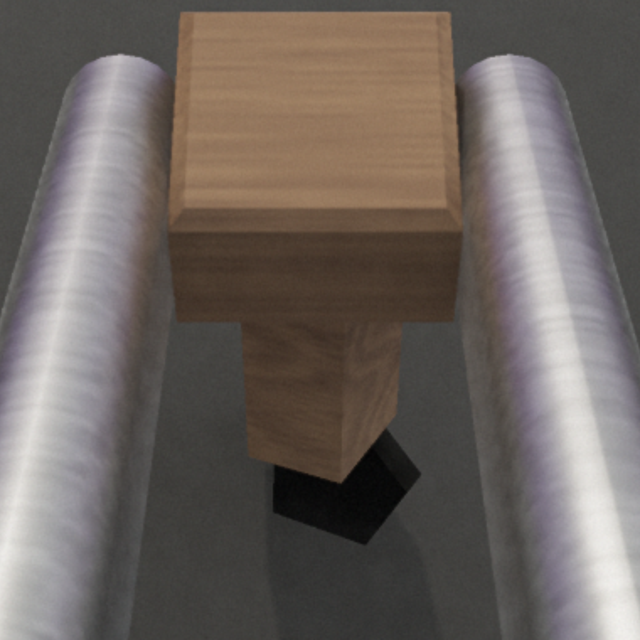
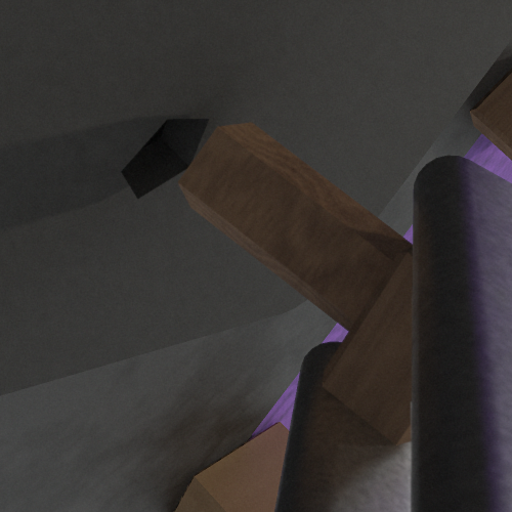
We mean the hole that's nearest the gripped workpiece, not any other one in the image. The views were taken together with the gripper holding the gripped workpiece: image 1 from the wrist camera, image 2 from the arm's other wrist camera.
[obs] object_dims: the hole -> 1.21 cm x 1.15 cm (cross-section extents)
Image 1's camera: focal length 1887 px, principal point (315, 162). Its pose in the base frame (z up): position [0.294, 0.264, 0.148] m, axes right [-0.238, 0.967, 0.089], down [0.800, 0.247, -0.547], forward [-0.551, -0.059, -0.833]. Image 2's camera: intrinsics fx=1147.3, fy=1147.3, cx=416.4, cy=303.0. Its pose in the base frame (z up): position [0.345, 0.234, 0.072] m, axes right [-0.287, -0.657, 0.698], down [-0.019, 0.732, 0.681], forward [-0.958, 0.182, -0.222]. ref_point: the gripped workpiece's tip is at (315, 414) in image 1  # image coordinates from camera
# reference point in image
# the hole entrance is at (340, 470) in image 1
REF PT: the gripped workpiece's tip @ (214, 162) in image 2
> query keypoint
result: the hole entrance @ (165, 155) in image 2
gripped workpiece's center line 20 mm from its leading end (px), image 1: (315, 263)
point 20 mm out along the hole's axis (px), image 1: (369, 350)
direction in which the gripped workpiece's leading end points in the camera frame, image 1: [0.00, 0.62, 0.79]
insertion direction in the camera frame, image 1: [-0.09, 0.55, 0.83]
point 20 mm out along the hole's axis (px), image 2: (288, 278)
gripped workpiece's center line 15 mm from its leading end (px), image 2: (318, 242)
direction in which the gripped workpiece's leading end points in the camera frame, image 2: [-0.78, -0.60, 0.18]
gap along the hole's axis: 4.0 mm
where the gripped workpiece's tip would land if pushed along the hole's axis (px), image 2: (191, 138)
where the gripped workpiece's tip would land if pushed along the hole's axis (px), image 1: (310, 436)

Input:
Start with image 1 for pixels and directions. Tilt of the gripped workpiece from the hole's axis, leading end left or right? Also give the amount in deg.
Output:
6° right

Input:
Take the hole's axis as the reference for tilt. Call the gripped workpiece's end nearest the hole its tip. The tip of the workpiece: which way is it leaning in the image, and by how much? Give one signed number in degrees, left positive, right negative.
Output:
-6°

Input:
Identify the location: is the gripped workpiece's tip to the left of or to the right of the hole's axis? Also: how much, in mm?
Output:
2.8 mm left

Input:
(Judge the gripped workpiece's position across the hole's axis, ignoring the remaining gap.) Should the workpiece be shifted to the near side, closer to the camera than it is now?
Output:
Yes

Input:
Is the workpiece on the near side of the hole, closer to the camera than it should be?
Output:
No

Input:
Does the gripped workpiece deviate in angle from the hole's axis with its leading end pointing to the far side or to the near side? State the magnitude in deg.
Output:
4° to the near side

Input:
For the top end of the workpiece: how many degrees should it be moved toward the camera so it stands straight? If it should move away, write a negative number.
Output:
+4°
